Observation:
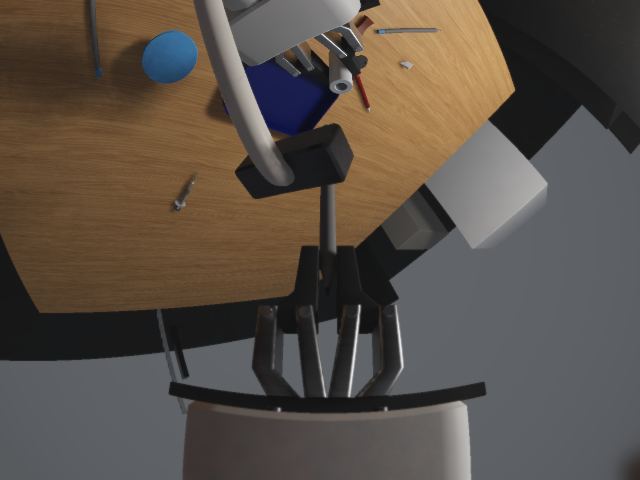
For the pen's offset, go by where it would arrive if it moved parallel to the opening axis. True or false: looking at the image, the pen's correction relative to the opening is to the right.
True
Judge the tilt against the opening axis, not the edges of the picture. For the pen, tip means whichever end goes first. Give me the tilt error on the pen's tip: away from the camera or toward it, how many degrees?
Away from the camera, 27°
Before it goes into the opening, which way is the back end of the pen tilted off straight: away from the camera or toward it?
The back end is tilted 27° toward the camera.
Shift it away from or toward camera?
Away
